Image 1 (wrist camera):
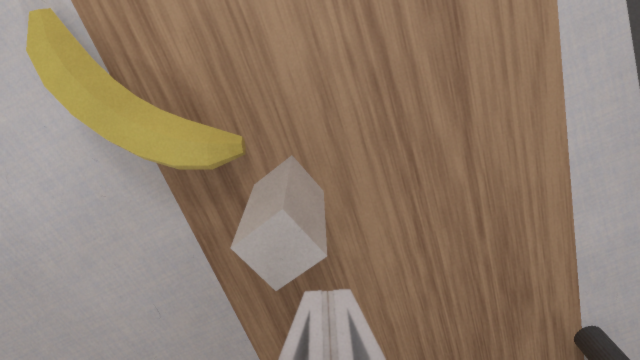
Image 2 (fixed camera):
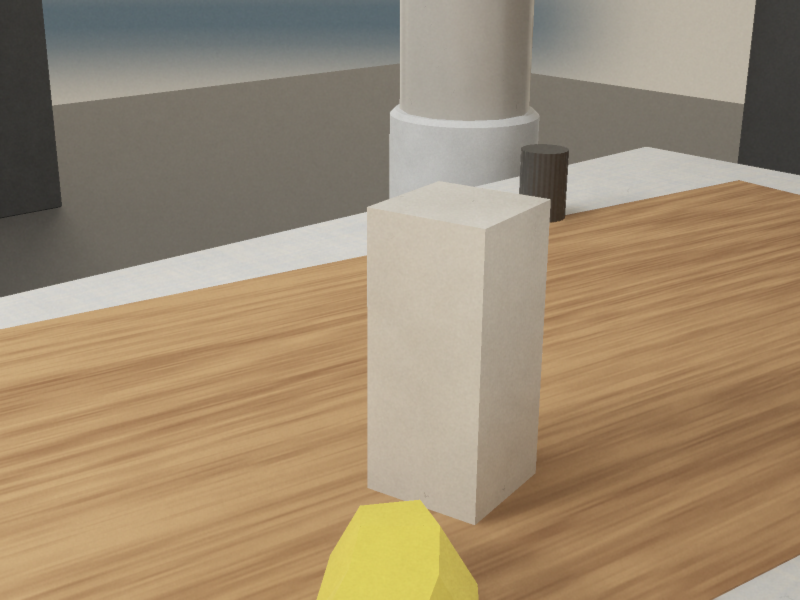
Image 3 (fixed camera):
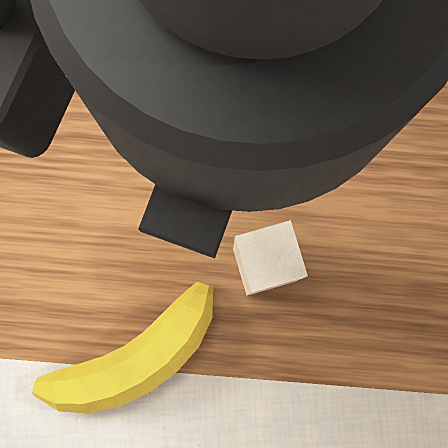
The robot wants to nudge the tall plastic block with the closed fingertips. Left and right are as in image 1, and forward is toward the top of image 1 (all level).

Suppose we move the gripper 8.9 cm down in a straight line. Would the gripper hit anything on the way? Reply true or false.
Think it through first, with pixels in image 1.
Path of the gripper's tip: (328, 308) to (321, 174)
Height above the table: 14.2 cm to 5.3 cm
Nothing is in the way.
Answer: false
